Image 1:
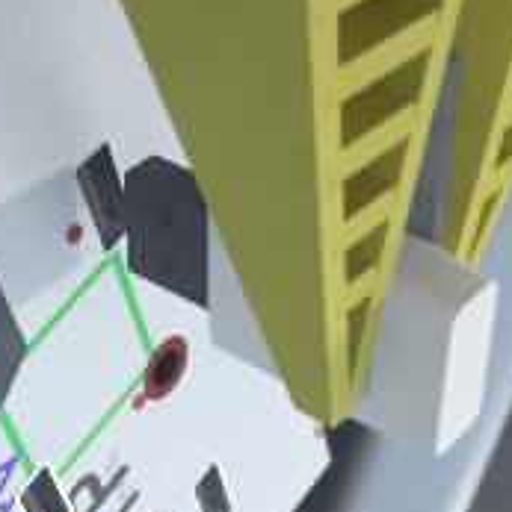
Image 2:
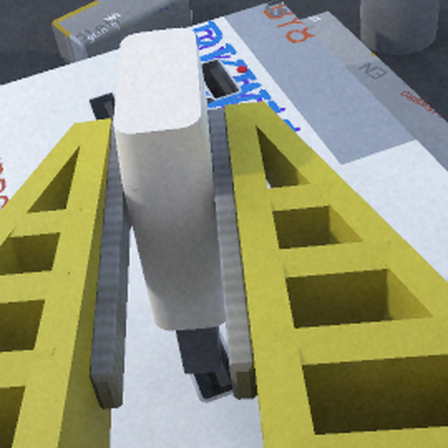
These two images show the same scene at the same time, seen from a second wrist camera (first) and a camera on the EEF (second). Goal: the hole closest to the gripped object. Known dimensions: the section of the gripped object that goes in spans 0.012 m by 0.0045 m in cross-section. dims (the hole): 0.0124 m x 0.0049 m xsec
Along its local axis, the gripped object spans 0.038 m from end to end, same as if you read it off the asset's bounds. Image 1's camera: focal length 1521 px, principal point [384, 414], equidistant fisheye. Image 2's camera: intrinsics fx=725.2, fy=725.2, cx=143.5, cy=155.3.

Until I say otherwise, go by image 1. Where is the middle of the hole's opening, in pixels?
[105, 198]

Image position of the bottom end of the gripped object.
[139, 212]

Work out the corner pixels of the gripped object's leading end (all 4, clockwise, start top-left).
[122, 171], [153, 151], [155, 251], [126, 271]

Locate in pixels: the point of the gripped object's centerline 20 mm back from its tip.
[301, 289]

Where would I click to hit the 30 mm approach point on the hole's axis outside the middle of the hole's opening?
[356, 305]

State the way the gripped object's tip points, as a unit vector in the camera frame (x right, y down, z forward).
[-0.82, -0.42, 0.38]

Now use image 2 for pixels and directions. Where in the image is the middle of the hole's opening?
[206, 353]

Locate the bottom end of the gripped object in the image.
[201, 332]

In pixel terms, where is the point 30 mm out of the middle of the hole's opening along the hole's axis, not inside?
[166, 181]

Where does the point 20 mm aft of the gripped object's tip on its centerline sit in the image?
[181, 217]

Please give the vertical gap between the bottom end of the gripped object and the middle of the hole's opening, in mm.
4 mm

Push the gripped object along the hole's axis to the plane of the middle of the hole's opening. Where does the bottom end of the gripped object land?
[206, 353]

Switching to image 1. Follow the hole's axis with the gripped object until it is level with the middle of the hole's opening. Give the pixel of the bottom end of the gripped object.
[105, 198]

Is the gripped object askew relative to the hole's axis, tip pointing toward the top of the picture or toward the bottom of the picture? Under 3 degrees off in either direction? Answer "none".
none

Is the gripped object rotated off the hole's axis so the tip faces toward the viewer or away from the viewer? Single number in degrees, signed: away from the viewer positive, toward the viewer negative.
1

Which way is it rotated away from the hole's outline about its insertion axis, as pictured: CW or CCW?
CW

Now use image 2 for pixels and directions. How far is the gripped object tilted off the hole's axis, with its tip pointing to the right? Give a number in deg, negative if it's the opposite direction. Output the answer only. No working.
-2

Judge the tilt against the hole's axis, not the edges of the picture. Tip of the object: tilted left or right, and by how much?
Left by 2°
